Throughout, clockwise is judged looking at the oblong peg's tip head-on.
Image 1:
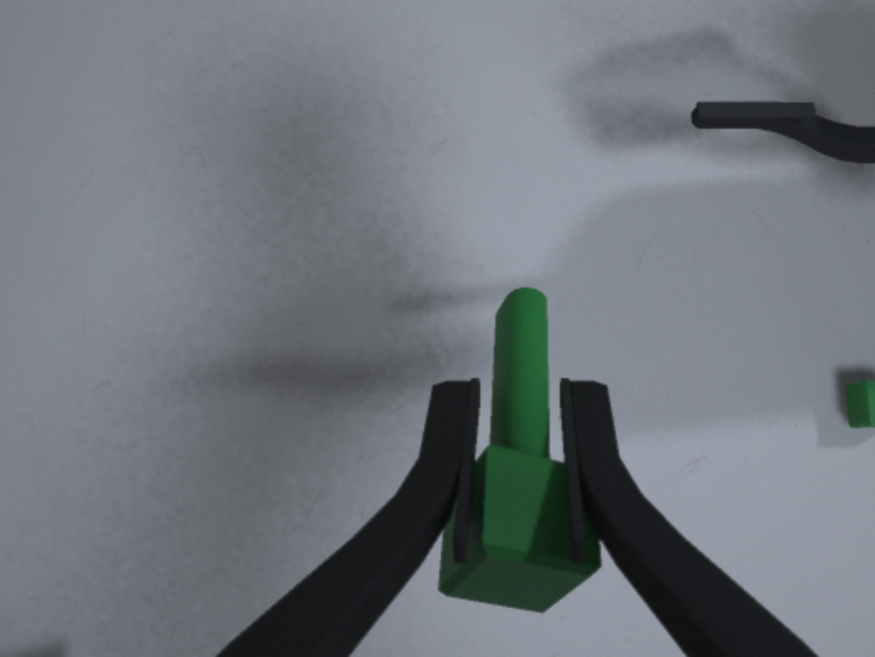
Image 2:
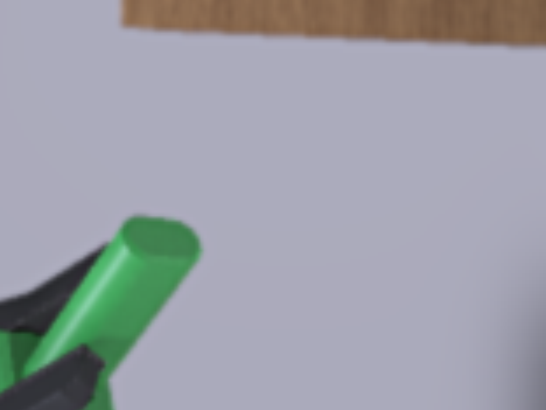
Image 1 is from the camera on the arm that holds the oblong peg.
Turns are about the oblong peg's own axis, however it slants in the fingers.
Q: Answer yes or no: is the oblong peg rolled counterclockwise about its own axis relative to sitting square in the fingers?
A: Yes

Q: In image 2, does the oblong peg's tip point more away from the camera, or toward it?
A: Toward
